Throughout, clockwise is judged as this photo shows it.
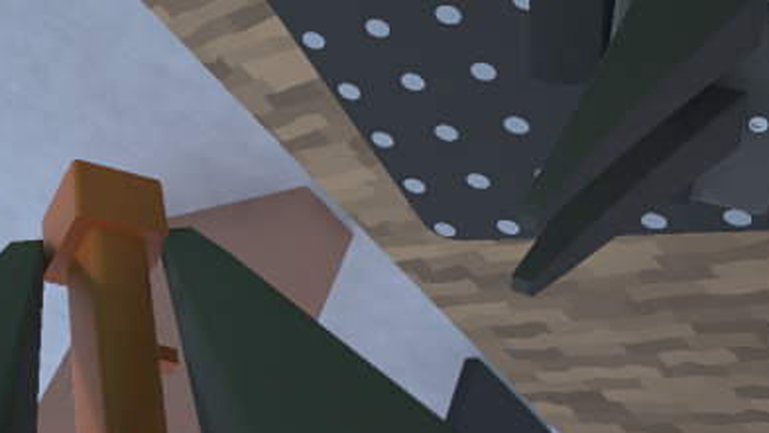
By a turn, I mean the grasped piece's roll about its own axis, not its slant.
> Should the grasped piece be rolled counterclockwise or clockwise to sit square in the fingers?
counterclockwise
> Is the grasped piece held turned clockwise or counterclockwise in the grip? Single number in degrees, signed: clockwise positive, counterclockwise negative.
26
